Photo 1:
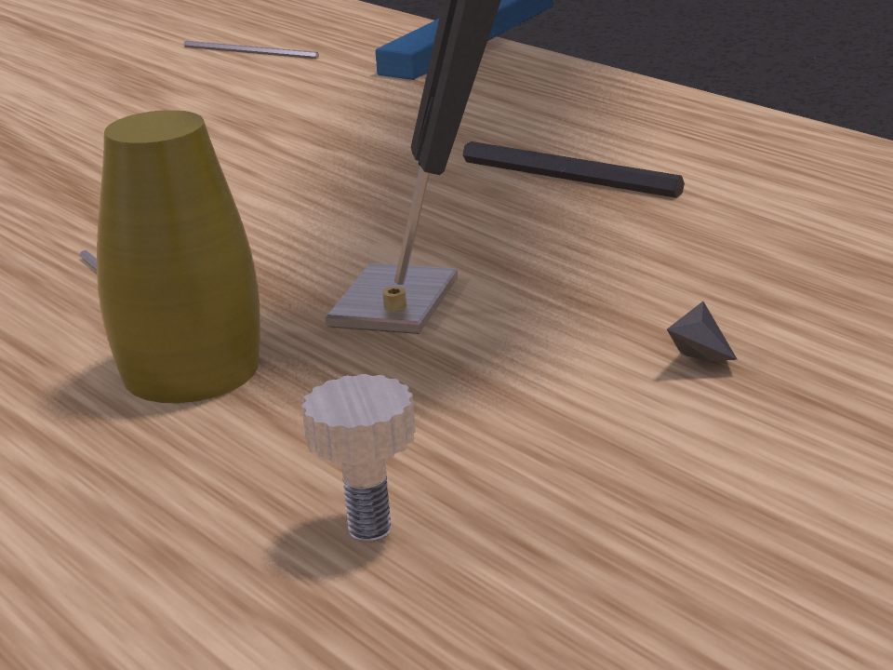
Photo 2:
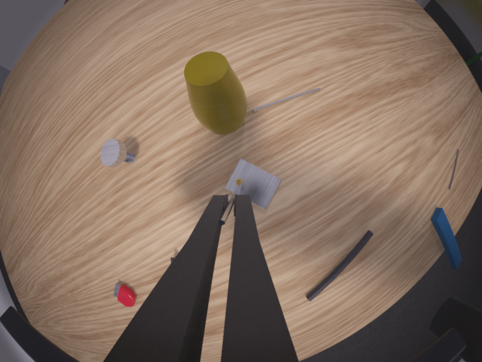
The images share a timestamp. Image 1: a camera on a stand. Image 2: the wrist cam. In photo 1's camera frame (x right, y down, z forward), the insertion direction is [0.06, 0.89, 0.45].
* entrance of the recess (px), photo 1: (394, 291)
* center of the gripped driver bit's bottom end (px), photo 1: (399, 282)
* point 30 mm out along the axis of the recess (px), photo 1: (385, 192)
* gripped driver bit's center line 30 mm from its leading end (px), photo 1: (421, 185)
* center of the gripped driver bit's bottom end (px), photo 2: (240, 184)
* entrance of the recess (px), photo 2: (239, 182)
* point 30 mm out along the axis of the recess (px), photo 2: (235, 179)
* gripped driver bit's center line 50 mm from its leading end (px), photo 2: (229, 206)
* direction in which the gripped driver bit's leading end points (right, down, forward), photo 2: [0.11, -0.21, 0.97]
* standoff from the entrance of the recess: 0.002 m
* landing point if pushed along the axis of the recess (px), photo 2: (240, 184)
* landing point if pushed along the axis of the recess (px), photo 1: (399, 288)
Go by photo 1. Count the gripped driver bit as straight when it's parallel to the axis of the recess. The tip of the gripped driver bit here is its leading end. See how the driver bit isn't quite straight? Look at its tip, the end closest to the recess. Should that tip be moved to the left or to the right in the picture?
Right
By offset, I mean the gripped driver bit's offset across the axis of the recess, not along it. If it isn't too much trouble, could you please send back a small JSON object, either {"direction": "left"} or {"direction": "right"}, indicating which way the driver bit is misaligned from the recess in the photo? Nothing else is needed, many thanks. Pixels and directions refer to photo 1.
{"direction": "right"}
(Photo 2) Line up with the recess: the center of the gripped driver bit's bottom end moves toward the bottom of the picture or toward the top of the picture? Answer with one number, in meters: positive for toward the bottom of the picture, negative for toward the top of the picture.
-0.002
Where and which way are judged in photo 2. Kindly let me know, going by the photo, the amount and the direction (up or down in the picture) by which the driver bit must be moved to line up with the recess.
Up, 2 mm
